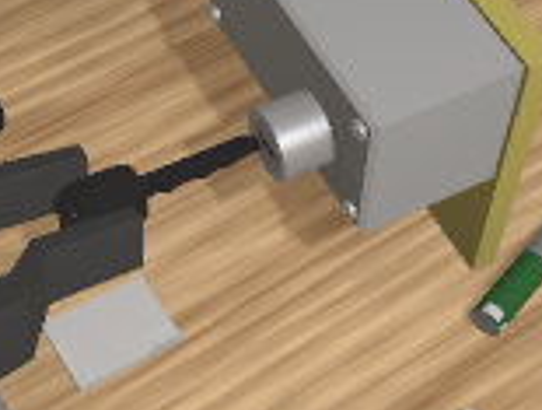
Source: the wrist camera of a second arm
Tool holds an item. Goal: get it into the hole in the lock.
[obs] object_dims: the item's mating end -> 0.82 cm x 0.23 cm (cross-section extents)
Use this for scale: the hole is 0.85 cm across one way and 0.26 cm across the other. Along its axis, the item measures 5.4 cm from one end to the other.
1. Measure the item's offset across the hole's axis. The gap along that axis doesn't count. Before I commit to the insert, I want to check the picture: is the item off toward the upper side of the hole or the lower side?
It's off toward the upper side in the picture.

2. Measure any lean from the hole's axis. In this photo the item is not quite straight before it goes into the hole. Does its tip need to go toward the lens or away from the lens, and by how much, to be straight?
Away from the lens, 17°

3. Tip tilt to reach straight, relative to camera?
17° away from the camera.

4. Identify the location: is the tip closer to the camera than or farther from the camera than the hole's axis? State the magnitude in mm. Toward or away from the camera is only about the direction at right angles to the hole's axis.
Hard to tell from this view: probably between 0 mm and 12 mm farther. I'd look again from closer, or from another side.

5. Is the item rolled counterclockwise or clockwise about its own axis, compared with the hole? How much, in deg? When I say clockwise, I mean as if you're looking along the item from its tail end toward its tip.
Hard to tell from this view: somewhere between 4° counterclockwise and 54° counterclockwise. I'd look again from closer, or from another side.

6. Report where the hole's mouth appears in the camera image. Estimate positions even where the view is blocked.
[266, 145]

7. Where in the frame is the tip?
[259, 142]

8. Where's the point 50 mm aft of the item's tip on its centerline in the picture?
[76, 216]

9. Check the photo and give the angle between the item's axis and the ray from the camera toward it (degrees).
89°

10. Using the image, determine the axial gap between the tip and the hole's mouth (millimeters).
1 mm

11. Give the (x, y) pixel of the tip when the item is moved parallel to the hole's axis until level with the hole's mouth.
[261, 141]

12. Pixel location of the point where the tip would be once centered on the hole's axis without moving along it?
[264, 146]
